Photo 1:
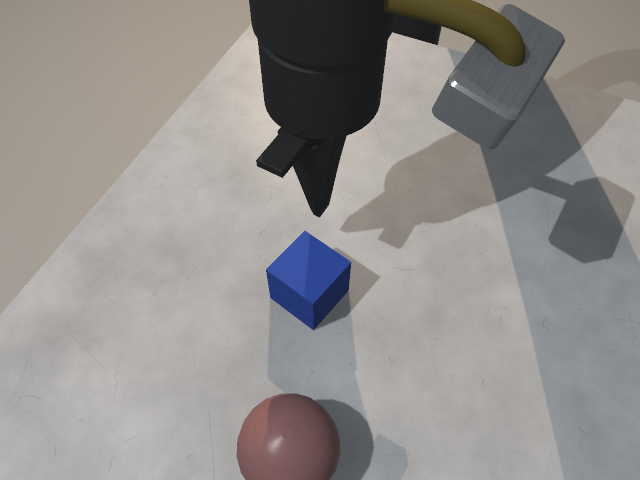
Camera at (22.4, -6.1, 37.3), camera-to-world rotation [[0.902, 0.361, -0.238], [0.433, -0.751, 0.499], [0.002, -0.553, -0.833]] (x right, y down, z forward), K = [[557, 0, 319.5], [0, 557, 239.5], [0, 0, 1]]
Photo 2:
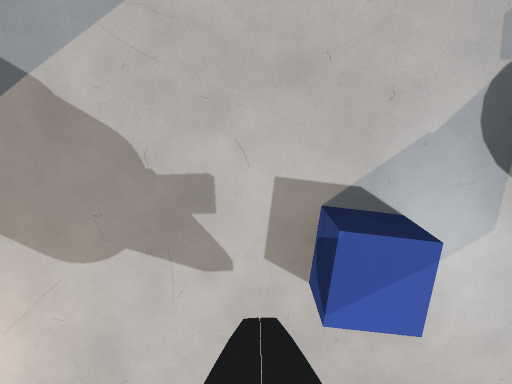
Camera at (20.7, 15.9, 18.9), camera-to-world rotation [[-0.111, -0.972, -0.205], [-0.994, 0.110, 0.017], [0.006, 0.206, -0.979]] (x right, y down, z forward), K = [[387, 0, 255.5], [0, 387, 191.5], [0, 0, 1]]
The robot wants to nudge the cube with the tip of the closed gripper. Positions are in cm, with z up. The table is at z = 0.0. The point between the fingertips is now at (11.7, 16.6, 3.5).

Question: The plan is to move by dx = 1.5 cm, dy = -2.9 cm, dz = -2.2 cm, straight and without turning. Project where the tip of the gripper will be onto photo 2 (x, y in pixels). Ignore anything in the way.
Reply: (316, 263)

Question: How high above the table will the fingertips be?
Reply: 1.3 cm

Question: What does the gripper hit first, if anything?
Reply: The cube

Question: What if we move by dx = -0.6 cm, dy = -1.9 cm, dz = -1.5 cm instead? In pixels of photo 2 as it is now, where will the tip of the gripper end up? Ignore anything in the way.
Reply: (301, 312)

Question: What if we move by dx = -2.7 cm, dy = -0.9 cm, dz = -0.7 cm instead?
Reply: (285, 364)
